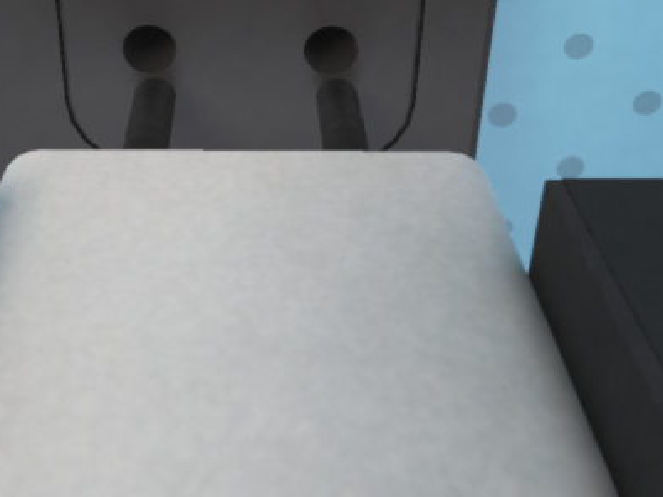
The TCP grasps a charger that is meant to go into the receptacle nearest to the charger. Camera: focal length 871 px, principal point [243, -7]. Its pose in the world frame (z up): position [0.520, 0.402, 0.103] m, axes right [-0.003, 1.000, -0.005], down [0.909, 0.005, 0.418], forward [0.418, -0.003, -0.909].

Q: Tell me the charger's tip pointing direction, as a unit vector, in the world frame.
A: [0.00, 0.00, -1.00]
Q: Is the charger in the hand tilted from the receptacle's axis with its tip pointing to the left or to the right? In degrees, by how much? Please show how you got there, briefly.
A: Tip at [245, 93]
30 mm back along its center line: [244, 305]
If it were straight, that would be at [244, 305]
The difference has a component of 0.0 px to the left
At about 13.52 px/mm, that's 0.0 / 13.52 = 0.0 mm
Its back end leans asin(0.0 / 30) = 0° that way
Answer: 0 degrees
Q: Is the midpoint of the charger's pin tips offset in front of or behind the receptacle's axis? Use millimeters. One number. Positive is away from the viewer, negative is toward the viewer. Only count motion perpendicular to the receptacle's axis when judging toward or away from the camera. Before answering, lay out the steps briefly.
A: Tip at [245, 93], receptacle at [240, 50]
Gap along the axis ≈ 1.4 mm
Pushed straight in, it lands at [245, 86]
Its miss has a component of 36.5 px away from the viewer
Scale that way ≈ 8.26 px/mm
Offset = 36.5 / 8.26 = 4.4 mm
Answer: 4.4
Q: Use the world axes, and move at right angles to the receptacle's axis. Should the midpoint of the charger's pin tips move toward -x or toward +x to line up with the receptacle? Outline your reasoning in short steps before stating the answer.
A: Move to the right ≈ -0.6 mm, along [0.01, 1.00, 0.00]
Move away from the viewer ≈ -4.4 mm, along [1.00, -0.01, 0.00]
x: -0.6 × 0.01 + -4.4 × 1.0 = -4.4 mm
Answer: -x
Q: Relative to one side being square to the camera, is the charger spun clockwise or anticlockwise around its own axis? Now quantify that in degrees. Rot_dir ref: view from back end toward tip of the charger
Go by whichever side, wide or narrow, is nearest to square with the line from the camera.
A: 0 degrees
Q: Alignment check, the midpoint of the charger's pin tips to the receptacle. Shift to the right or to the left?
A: Left
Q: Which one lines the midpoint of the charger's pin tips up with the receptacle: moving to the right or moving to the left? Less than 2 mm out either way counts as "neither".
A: neither
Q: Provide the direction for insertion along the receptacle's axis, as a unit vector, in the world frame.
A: [0.00, 0.00, -1.00]
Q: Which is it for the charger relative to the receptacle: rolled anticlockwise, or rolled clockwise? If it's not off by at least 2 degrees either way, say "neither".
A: neither
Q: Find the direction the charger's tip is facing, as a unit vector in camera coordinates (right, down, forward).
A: [0.01, -0.42, 0.91]
